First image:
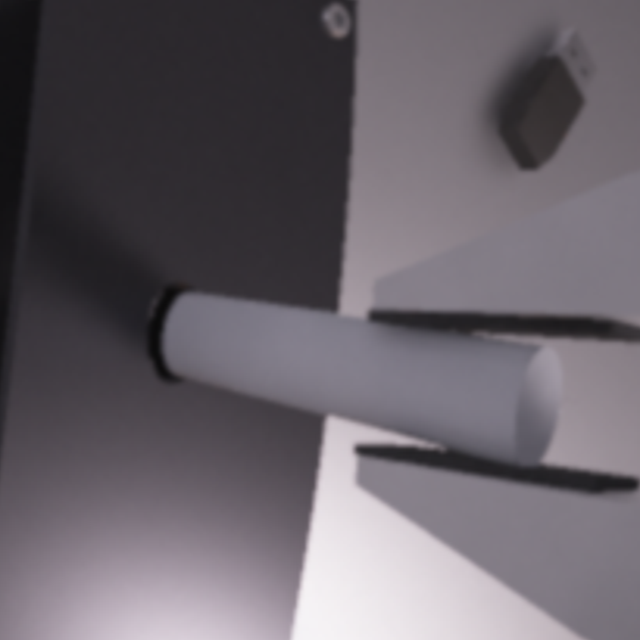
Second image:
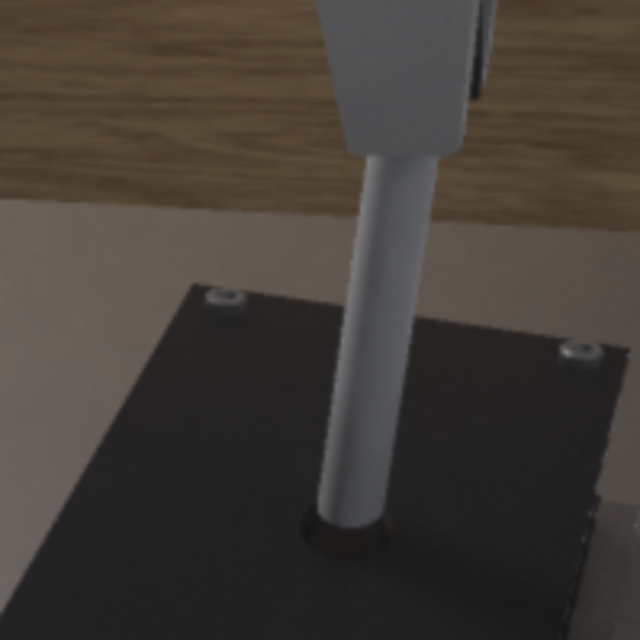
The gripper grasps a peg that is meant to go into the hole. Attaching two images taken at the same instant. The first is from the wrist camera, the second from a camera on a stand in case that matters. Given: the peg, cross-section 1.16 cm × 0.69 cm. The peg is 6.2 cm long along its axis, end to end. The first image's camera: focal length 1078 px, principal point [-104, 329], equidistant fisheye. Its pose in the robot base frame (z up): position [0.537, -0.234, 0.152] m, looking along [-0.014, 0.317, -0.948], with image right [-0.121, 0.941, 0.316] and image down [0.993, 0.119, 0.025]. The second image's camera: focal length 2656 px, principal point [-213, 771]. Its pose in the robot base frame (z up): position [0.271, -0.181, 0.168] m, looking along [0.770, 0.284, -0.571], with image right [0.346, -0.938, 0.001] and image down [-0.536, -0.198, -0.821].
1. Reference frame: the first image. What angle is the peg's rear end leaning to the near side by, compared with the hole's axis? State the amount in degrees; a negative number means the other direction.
0
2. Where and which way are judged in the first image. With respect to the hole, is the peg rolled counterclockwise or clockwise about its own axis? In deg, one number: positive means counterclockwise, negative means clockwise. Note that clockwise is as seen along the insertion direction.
1
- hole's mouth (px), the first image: [176, 333]
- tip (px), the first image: [185, 334]
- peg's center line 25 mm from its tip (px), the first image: [297, 357]
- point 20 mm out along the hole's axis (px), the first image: [262, 337]
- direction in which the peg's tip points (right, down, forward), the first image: [-0.30, -0.11, 0.95]
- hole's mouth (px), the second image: [346, 526]
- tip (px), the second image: [350, 505]
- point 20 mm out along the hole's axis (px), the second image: [369, 360]
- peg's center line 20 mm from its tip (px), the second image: [376, 331]
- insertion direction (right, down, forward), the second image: [0.00, 0.82, 0.57]
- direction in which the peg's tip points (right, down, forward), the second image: [-0.03, 0.86, 0.51]
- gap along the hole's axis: 2.6 mm
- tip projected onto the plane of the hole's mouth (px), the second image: [347, 526]
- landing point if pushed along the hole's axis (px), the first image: [175, 333]
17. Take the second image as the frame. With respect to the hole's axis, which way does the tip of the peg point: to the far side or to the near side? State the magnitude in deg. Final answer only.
near side, 5°
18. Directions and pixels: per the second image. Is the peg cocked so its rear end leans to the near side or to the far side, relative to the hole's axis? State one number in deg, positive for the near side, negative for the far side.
-5
